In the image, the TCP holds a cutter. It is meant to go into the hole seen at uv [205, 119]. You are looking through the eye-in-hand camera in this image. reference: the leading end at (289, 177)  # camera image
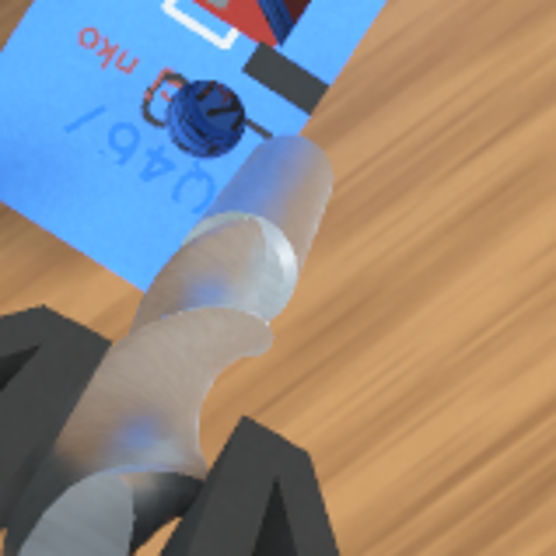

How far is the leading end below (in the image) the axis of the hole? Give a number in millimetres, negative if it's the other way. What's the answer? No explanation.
2.5
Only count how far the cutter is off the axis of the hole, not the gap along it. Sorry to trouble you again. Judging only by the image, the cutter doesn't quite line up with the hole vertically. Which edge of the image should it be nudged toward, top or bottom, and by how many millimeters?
Top, 2.5 mm
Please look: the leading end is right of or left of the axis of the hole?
right
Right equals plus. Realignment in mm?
-13.3 mm
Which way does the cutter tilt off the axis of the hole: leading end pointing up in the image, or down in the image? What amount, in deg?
0°
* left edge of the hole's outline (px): (165, 119)
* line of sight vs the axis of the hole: 13°
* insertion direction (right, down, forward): [-0.02, -0.09, 1.00]
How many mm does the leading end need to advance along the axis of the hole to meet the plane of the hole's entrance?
Can't tell exactly from nearly end-on: probably 13 to 31 mm. A look from the side would help.
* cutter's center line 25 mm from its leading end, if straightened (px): (257, 232)
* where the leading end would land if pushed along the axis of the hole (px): (310, 138)
